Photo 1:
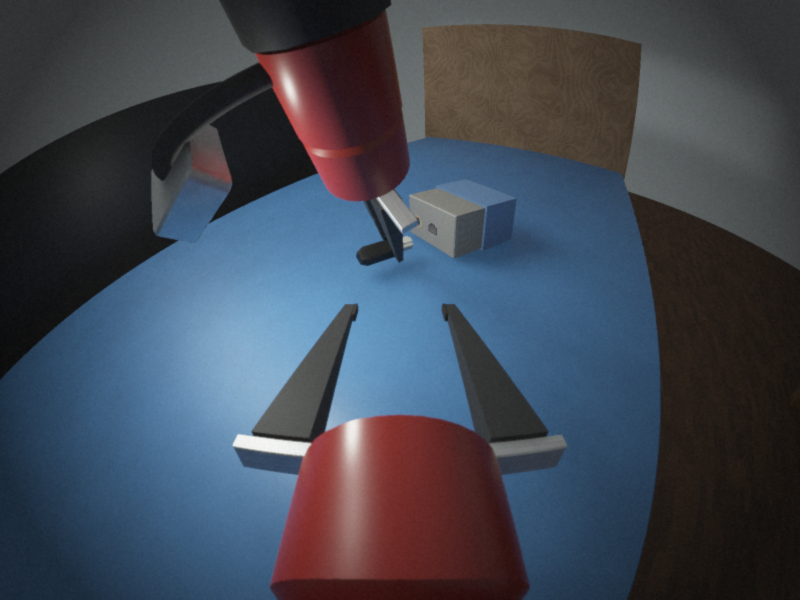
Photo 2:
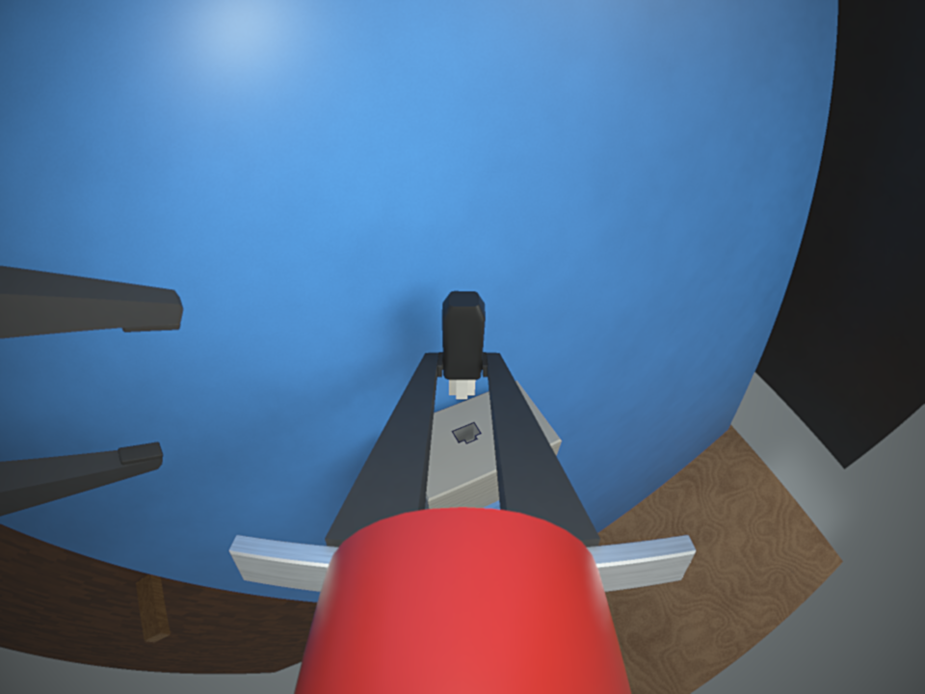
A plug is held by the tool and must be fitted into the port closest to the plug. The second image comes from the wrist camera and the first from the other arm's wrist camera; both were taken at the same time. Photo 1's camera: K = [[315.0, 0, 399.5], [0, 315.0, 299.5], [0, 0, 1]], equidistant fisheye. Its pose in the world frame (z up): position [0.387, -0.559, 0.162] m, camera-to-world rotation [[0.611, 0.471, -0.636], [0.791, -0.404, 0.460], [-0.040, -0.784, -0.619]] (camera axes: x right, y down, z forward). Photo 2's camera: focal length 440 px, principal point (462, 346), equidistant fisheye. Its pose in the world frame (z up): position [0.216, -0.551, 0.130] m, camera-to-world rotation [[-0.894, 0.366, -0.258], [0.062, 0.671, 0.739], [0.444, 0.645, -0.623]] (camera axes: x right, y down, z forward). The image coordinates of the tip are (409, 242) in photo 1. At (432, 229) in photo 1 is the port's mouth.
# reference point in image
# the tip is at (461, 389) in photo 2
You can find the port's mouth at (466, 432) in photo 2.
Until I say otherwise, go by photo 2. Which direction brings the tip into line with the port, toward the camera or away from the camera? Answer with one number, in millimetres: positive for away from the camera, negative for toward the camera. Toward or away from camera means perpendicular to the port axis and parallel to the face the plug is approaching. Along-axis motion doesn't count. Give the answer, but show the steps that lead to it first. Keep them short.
Photo 2: tip at (461, 389), port at (466, 432)
Photo 1: tip at (409, 242), port at (432, 229)
Let g be the gap along the axis, d the offset away from photo 2's camera, and s the offset to the right in photo 2
s ≈ -2.6 mm
In photo 2 it looks 19.9 mm out along the axis: 0.55 g + 0.84 d + 0.01 s = 19.9
In photo 1 it looks 25.4 mm out along the axis: 0.82 g + 0.48 d + 0.29 s = 25.4
Solving: g = 29.2 mm, d = 4.6 mm
Answer: -4.6

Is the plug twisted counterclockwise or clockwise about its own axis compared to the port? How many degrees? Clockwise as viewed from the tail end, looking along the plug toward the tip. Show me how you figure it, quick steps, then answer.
Across its tip, its midline runs from (449, 389) to (474, 389)
Matched to the port, that would run from (450, 394) to (472, 385)
So it's rolled about 26° clockwise
Answer: 26° clockwise

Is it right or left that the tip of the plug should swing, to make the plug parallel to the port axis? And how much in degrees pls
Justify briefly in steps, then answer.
Tip at (461, 389)
50 mm back along its center line: (463, 311)
If it were straight, that would be at (462, 307)
The difference has a component of 1.4 px right
At about 2.62 px/mm, that's 1.4 / 2.62 = 0.5 mm
Its tail end leans asin(0.5 / 50) = 1° that way, so its tip points left
Answer: 1° right

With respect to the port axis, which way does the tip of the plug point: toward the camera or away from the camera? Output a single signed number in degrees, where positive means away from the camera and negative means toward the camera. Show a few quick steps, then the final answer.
If it were straight, the plug would be seen about 39° from end-on
It's seen about 36° from end-on
Its tail end leans 39 - 36 = 3° toward the camera, so its tip points away from the camera
Answer: 3
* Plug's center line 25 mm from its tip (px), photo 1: (388, 248)
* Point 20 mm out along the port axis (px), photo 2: (467, 409)
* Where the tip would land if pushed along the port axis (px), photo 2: (461, 424)
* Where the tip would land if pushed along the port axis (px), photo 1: (432, 234)

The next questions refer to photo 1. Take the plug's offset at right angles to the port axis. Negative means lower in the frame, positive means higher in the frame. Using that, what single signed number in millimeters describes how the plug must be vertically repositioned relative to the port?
+4.8 mm

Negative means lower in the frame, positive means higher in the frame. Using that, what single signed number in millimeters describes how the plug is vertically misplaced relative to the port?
-4.8 mm
